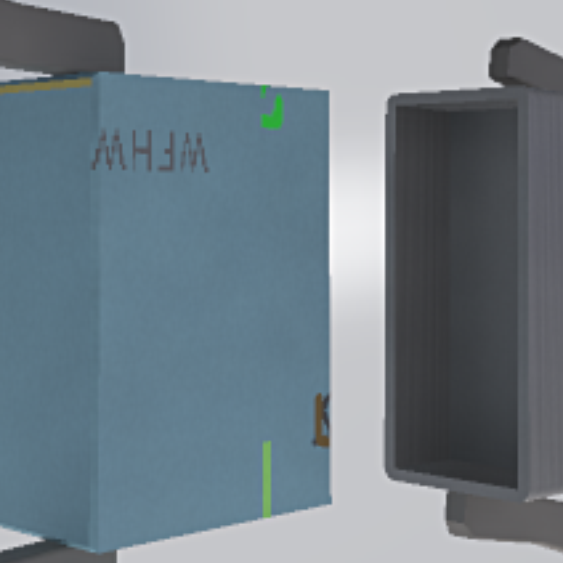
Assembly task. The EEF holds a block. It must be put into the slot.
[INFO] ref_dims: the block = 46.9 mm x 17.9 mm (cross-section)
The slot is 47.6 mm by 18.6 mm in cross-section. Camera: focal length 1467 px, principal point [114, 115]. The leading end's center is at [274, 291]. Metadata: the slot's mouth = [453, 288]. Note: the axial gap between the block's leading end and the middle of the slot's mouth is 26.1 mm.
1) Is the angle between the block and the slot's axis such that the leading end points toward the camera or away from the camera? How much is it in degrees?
0°
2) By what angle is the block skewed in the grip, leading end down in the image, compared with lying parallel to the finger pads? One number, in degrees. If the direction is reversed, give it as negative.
-1
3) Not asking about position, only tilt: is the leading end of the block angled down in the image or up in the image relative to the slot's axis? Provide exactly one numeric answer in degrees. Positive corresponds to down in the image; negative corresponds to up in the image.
-1
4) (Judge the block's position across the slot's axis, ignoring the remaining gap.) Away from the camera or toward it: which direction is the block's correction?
Toward the camera.
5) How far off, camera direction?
7 mm too far from the camera.
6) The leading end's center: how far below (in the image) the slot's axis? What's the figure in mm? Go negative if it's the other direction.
0
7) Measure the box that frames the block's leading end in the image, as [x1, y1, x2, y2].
[223, 96, 330, 497]
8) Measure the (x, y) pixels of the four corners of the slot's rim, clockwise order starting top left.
[395, 105], [517, 98], [518, 489], [393, 468]
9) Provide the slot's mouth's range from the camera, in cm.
19.3 cm
